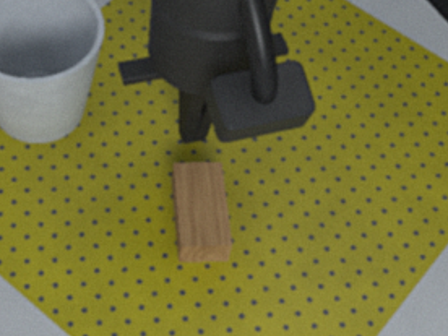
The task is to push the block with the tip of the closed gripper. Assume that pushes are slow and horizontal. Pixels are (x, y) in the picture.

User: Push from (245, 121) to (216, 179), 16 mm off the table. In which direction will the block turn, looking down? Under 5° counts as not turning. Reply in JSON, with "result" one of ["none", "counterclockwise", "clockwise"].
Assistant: {"result": "none"}

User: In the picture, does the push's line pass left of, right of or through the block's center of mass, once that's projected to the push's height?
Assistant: Through it

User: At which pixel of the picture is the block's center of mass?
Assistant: (200, 211)

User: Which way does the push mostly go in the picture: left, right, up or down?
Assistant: down
